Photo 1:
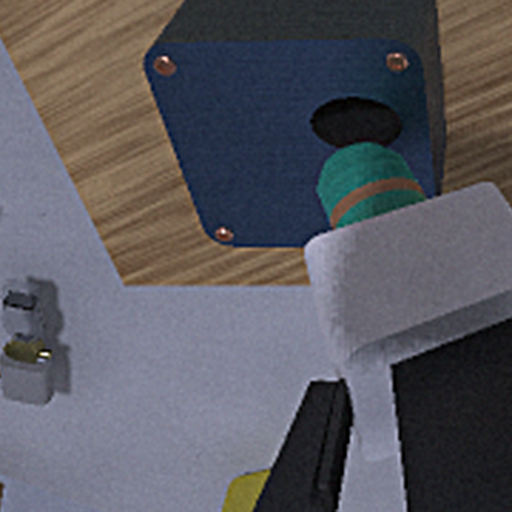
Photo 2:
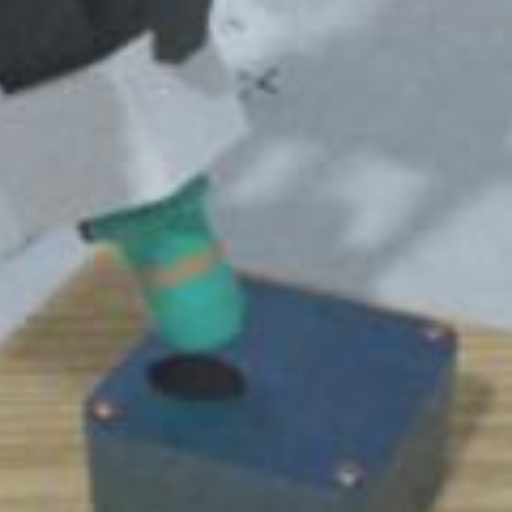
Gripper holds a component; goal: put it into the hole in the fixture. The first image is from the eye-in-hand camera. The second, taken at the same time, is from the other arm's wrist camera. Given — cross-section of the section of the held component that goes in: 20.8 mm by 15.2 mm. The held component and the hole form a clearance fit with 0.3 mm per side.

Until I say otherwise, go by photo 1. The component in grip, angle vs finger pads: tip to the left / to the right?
Left

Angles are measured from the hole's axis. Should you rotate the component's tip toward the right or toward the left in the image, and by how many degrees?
Toward the right, 26°

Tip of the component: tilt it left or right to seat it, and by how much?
Right by 26°

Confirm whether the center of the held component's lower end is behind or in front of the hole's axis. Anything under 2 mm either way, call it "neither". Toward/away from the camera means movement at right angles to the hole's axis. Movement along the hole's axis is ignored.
Behind

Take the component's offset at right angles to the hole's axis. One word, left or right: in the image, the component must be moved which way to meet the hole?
left

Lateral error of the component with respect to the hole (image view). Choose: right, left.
Right
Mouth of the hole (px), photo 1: (356, 124)
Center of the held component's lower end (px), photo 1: (355, 163)
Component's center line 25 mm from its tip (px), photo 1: (392, 237)
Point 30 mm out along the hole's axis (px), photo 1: (332, 216)
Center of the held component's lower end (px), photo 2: (210, 336)
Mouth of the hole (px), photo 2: (196, 377)
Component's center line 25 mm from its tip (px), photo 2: (158, 226)
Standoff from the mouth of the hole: 0.0060 m
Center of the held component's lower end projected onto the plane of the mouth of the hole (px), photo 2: (210, 361)
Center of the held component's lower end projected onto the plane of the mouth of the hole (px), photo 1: (359, 146)
